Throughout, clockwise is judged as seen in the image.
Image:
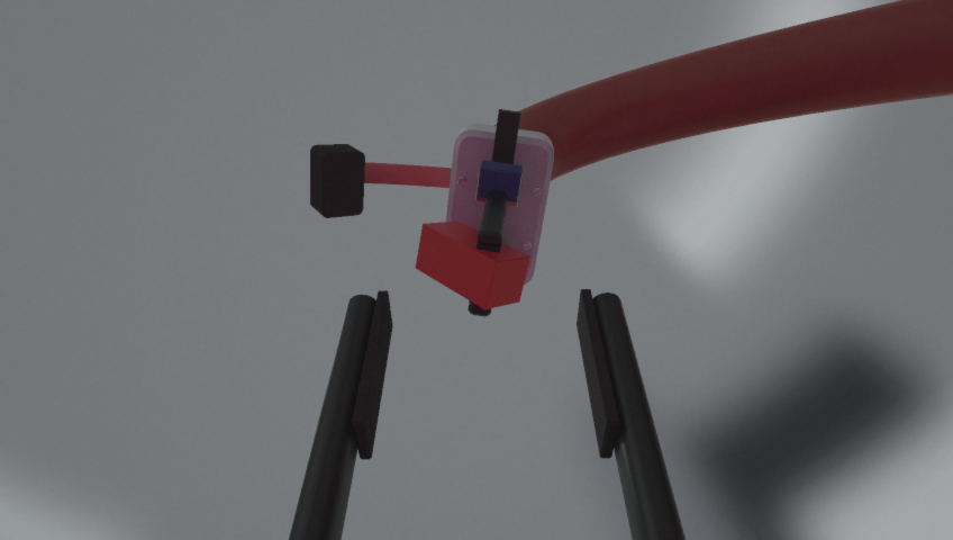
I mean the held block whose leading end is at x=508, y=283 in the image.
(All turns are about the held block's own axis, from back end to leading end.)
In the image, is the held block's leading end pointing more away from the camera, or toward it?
Toward
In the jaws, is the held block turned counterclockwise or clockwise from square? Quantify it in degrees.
5° clockwise
